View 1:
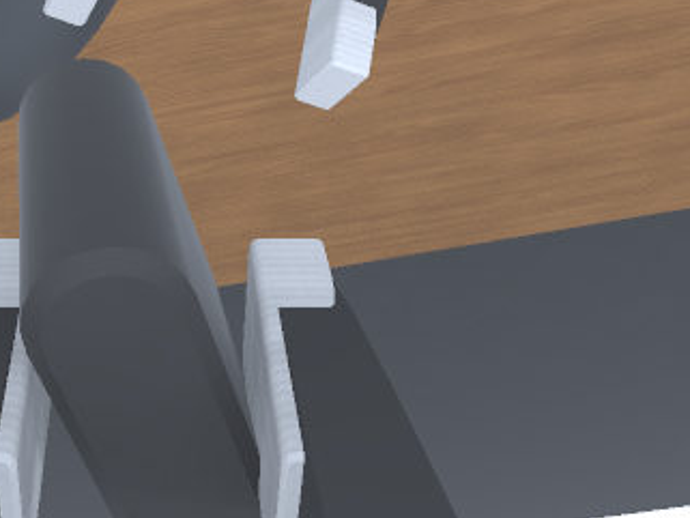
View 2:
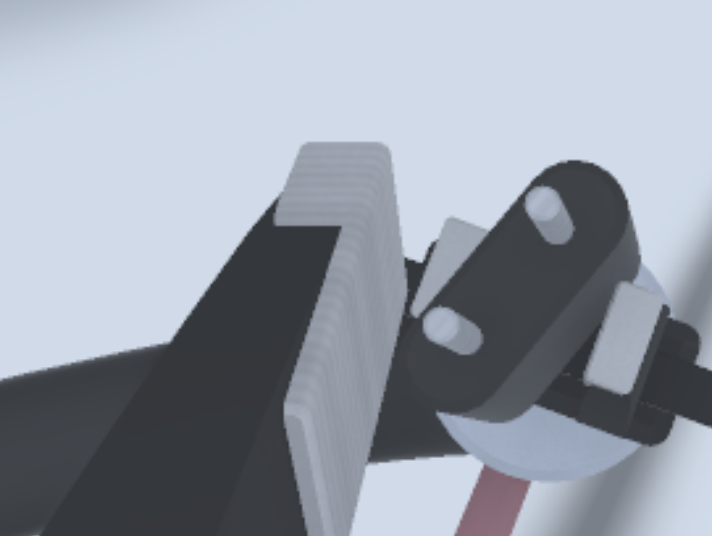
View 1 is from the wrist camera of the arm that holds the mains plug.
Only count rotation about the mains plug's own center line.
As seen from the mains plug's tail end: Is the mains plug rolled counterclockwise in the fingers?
yes
